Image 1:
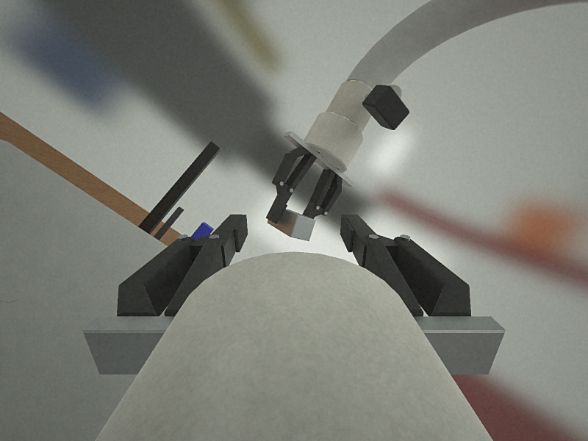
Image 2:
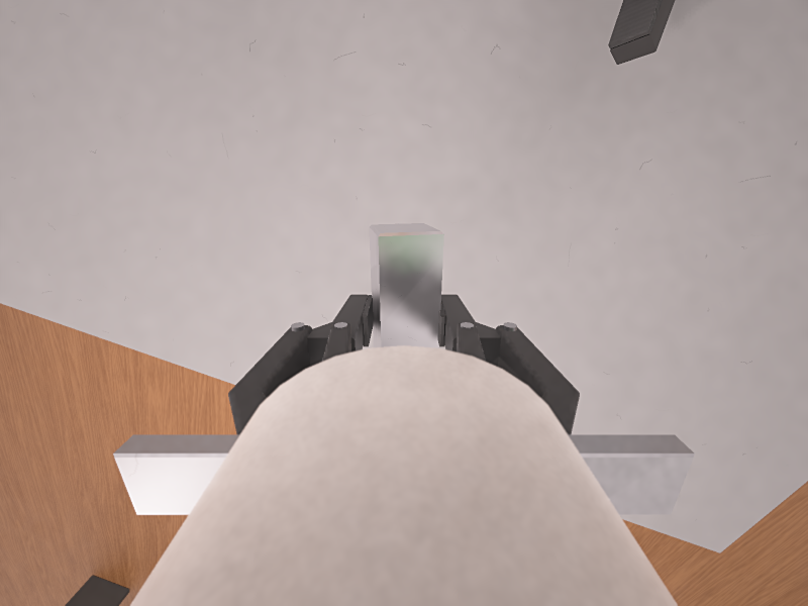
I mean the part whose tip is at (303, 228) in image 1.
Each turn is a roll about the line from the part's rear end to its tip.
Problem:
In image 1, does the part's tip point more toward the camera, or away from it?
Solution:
toward

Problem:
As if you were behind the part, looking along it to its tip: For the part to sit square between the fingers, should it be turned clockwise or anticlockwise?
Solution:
anticlockwise

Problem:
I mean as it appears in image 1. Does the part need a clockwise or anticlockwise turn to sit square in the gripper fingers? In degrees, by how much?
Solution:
13 deg clockwise
